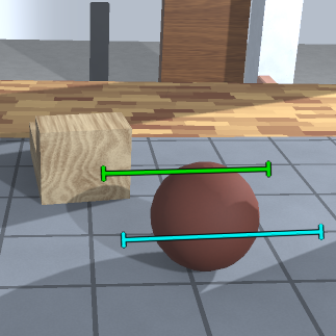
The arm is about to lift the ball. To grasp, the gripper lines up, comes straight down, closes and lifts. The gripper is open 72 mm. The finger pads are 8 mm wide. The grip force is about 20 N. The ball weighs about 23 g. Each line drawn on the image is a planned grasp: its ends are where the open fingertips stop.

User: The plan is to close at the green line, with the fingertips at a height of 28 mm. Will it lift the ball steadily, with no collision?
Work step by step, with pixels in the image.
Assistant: Open fingertips: [103, 173] and [268, 169]
Way in: clear.
Between the pads: nothing. They close 4 mm to the side of it.
Answer: No.
